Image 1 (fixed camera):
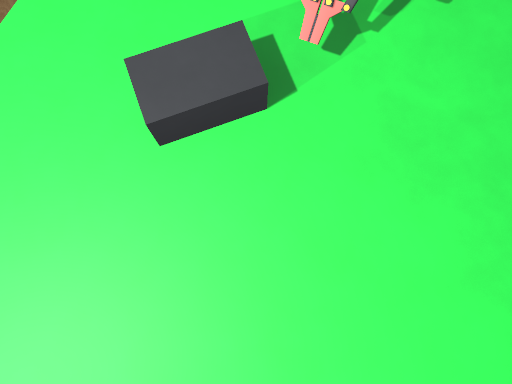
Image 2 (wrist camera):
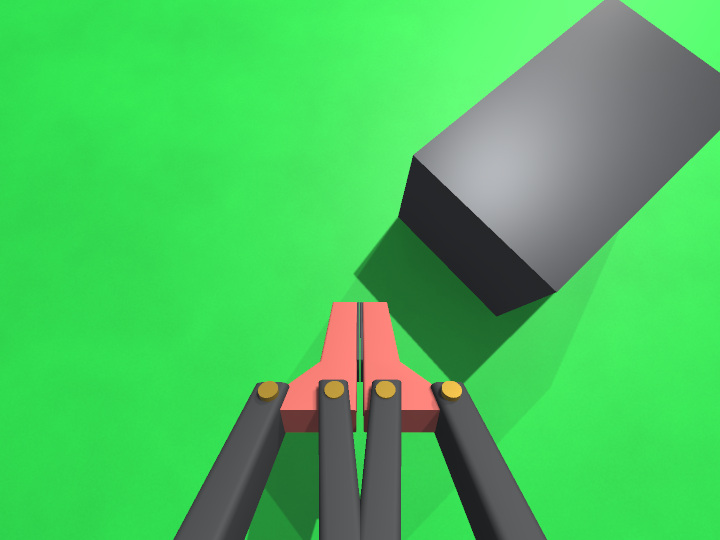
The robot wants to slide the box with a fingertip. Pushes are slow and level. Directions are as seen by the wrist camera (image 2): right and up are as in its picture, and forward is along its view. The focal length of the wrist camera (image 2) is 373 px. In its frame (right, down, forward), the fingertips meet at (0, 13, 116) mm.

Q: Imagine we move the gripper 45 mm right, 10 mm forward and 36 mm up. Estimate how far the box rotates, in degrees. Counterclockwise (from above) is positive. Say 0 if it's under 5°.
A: 0

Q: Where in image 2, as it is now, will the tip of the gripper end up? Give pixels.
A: (493, 204)

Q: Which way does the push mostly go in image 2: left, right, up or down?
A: right

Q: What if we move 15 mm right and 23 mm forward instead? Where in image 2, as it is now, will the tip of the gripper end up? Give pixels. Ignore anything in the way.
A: (399, 305)

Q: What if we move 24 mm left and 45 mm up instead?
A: (281, 167)

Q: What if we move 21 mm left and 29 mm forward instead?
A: (306, 304)

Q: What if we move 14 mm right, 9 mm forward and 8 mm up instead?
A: (401, 285)
